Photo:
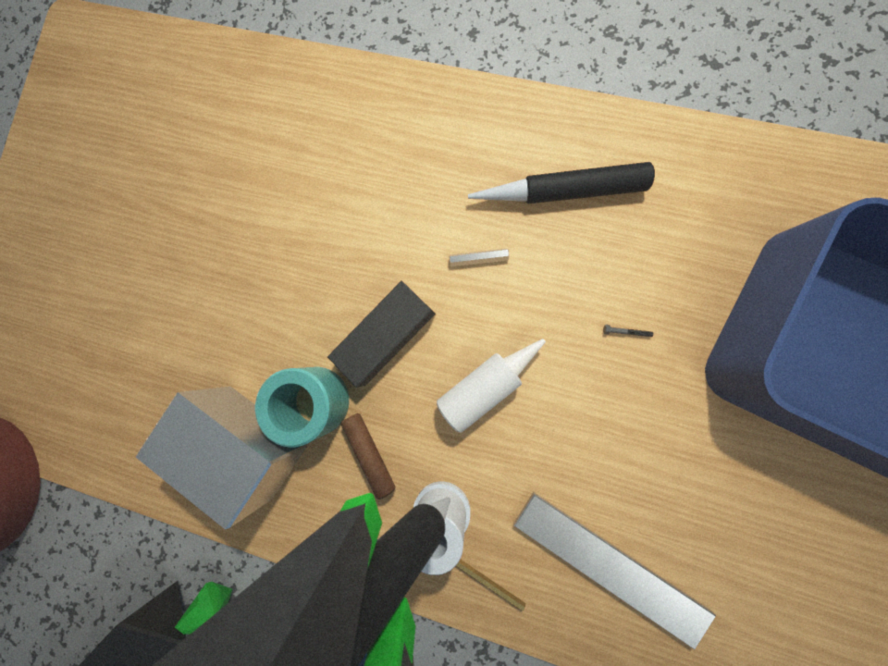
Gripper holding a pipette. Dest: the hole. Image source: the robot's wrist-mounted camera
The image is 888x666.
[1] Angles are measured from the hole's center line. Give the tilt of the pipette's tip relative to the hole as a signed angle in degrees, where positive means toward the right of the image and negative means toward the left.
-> +10°
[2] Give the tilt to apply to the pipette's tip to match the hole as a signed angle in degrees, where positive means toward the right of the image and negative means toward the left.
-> -10°
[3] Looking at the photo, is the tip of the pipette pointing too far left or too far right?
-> It's pointing too far right.
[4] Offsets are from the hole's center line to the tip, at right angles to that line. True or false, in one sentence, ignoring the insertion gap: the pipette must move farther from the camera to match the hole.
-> True, it must move farther from the camera.
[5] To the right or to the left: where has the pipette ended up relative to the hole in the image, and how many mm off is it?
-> To the right, 1.4 mm
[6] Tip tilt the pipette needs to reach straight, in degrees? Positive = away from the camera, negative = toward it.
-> -3°
